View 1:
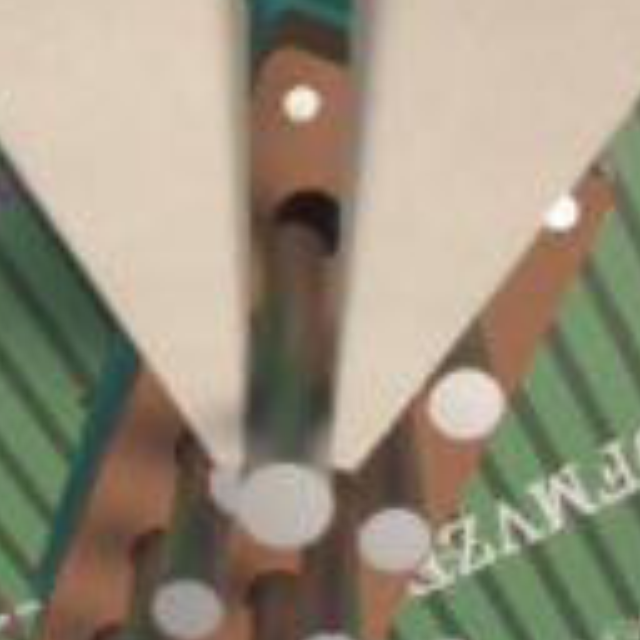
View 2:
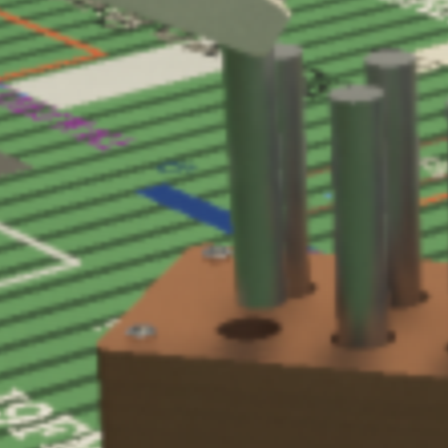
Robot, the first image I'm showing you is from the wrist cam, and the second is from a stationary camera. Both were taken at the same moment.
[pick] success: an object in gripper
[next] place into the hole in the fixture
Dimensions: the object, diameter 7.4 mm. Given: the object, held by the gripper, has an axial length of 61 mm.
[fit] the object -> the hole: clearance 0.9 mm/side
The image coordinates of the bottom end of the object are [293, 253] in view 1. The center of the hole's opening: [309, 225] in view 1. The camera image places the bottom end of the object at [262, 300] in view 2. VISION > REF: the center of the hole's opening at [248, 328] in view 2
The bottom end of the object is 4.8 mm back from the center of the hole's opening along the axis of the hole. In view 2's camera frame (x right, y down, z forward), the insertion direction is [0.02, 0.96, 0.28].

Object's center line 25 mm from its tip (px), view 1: [291, 333]
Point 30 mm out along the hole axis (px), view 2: [241, 123]

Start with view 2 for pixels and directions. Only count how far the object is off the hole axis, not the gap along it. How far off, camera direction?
1.8 mm too close to the camera.

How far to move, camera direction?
1.8 mm away from the camera.
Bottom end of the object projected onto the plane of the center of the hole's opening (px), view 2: [263, 332]
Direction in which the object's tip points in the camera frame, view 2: [0.04, 0.96, 0.28]
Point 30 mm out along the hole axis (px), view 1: [310, 322]
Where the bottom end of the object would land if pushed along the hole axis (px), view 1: [293, 239]
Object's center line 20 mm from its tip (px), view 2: [254, 163]

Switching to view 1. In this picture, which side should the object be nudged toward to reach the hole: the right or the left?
It should be nudged toward the right.

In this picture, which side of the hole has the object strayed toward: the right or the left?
It has strayed toward the left.
